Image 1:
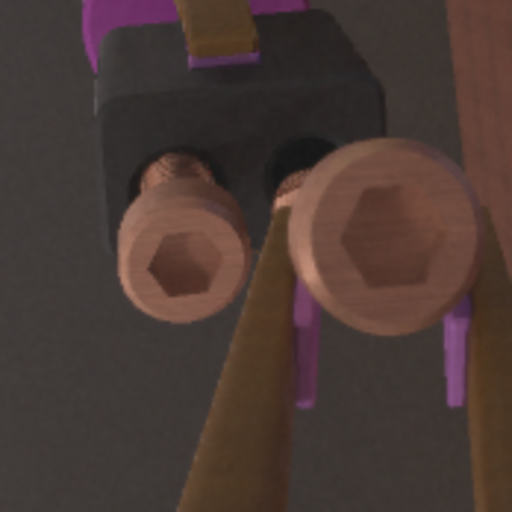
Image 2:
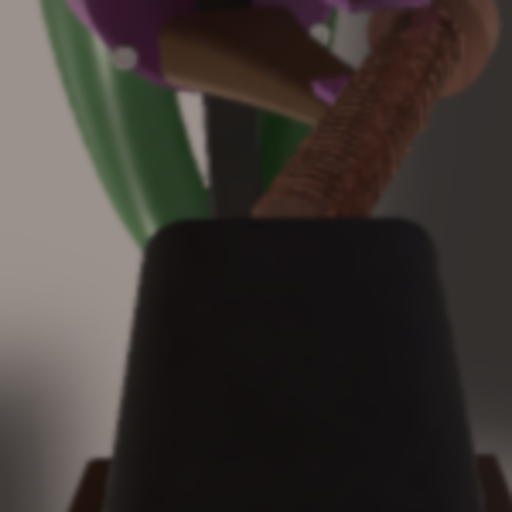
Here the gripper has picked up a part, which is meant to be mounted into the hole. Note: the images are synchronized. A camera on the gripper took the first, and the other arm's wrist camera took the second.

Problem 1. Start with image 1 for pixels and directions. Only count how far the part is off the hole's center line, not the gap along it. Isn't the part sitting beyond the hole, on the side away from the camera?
No
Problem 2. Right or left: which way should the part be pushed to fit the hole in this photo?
It should be pushed to the right.
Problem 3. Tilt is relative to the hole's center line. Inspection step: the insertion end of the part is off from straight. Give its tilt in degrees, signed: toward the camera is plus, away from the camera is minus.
-19°
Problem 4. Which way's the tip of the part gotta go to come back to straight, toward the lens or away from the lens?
Toward
